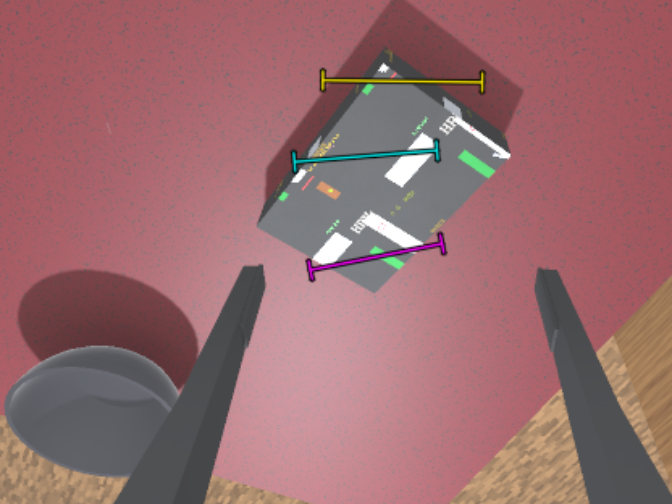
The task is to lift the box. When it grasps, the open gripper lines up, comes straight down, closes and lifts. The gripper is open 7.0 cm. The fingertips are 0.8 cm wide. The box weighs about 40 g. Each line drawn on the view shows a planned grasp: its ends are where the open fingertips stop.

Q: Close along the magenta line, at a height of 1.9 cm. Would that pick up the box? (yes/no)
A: no
